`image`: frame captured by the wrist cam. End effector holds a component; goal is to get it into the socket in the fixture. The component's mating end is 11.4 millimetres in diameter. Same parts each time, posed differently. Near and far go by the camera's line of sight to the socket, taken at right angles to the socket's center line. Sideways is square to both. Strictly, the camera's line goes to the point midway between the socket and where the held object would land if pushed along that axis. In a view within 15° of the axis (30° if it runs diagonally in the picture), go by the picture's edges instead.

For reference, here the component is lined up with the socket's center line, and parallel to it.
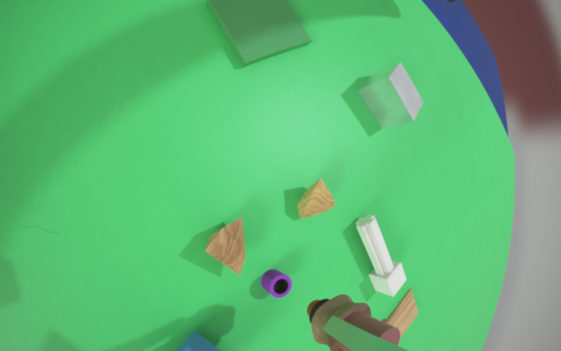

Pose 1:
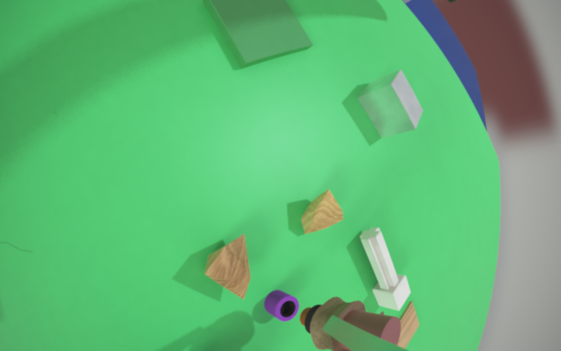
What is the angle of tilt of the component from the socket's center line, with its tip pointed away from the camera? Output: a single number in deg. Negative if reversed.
-2
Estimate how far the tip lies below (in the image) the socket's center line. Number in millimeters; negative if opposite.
-1.5
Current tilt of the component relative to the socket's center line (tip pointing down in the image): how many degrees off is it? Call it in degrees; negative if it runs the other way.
7

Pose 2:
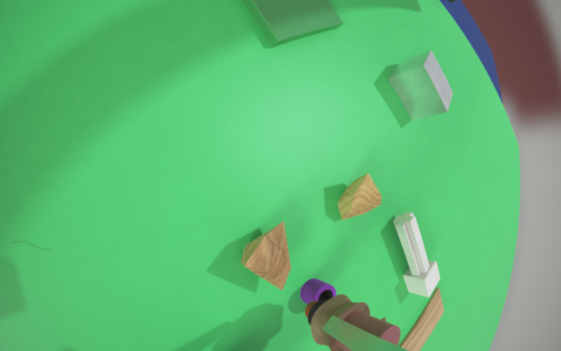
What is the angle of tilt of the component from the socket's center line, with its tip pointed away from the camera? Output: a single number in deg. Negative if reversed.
-1
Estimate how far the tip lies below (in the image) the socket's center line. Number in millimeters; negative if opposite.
9.5
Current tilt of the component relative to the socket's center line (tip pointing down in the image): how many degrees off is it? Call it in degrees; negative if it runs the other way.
2

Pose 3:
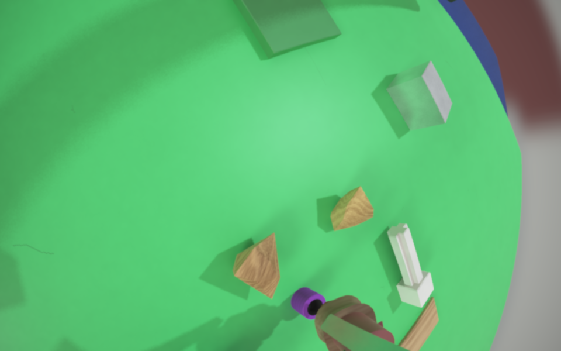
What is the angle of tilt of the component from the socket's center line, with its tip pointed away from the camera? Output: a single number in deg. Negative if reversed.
16
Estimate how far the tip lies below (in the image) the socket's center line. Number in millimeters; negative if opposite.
-3.2
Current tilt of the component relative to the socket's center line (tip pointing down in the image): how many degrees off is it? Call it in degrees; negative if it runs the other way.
-7

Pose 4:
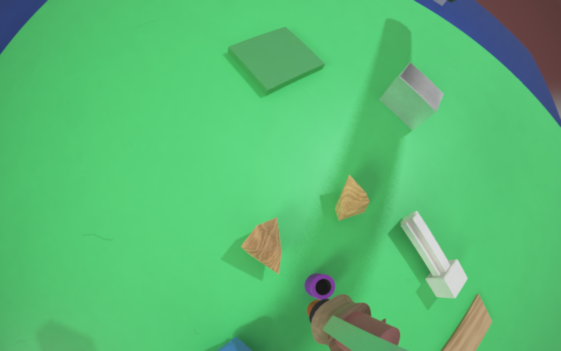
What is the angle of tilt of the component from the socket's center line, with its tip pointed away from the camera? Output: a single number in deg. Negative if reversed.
-21
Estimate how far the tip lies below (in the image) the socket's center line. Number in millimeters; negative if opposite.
14.4
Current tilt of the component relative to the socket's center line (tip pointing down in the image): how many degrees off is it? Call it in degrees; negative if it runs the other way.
-5

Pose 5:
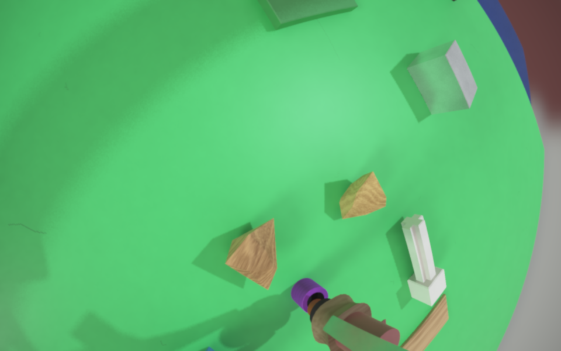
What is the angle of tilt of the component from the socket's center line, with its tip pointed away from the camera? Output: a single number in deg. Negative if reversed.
0
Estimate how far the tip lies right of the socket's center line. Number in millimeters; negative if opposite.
-3.1
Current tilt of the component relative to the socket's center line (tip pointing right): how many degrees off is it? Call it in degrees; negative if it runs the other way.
-6

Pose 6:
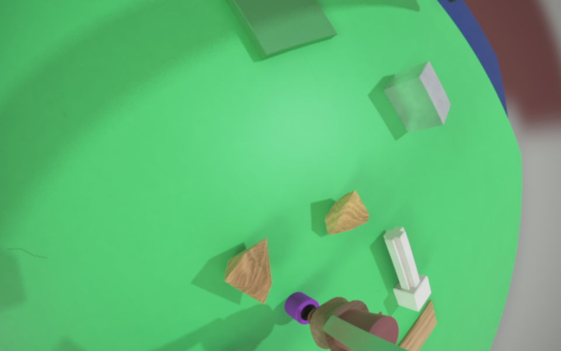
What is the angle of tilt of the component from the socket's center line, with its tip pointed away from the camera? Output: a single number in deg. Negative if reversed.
10
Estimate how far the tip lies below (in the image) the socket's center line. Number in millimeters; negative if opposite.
-0.1
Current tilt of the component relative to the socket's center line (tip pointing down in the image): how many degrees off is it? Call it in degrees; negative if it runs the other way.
8

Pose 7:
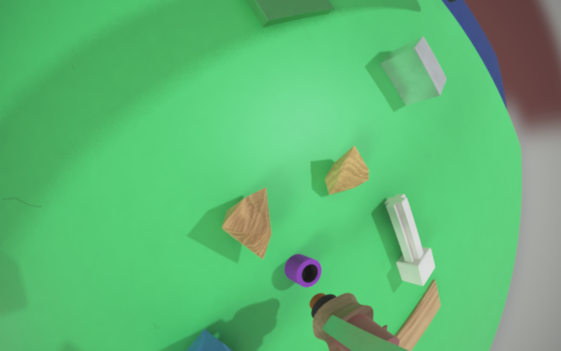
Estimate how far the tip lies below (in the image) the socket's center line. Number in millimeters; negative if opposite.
12.1
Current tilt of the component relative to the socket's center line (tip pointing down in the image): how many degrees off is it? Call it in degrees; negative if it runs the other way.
-9
